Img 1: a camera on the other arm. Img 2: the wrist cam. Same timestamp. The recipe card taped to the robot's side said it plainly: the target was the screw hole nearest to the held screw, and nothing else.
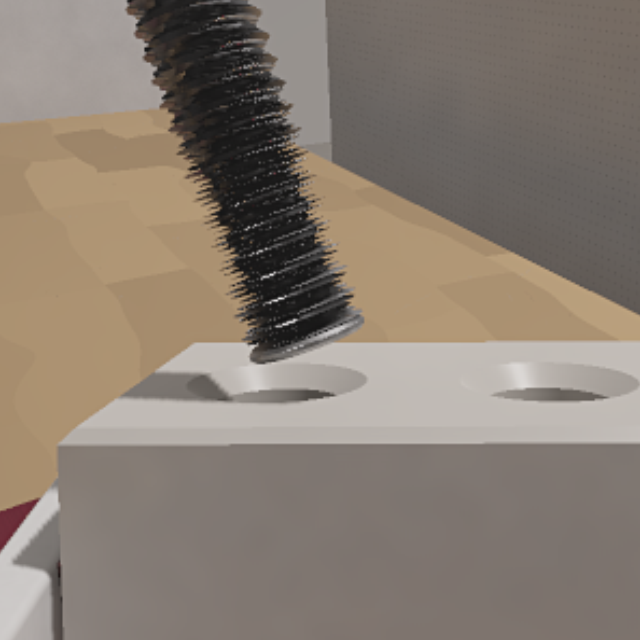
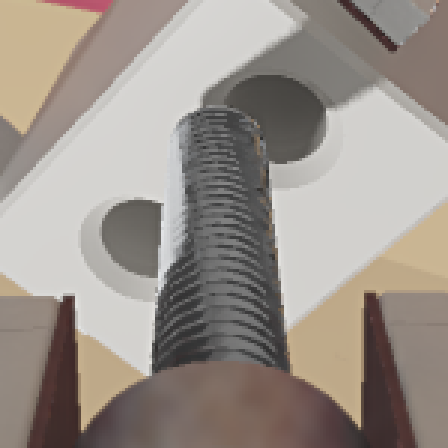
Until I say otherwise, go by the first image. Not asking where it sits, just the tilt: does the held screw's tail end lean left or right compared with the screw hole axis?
Left
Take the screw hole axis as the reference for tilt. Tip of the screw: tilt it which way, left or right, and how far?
18° to the left
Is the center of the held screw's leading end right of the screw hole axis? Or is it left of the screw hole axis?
Right
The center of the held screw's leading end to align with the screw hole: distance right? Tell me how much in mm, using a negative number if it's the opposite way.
-2.6
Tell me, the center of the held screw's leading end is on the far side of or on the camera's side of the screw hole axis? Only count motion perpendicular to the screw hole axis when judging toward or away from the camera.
Camera's side
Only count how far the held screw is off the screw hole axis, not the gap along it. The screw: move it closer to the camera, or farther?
Farther
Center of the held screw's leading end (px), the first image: [309, 343]
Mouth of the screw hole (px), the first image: [278, 381]
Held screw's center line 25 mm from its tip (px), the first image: [205, 43]
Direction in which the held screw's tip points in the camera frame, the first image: [0.31, 0.95, 0.08]
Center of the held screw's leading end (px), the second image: [217, 148]
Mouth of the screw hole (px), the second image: [271, 130]
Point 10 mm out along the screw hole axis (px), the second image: [254, 187]
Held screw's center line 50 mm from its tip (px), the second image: [221, 428]
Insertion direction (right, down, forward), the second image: [0.20, -0.49, 0.85]
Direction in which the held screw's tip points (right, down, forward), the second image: [0.00, -0.27, 0.96]
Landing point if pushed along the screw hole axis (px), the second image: [224, 126]
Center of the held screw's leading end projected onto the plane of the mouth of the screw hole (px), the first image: [309, 391]
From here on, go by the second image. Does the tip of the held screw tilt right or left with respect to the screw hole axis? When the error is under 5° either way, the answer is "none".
Left
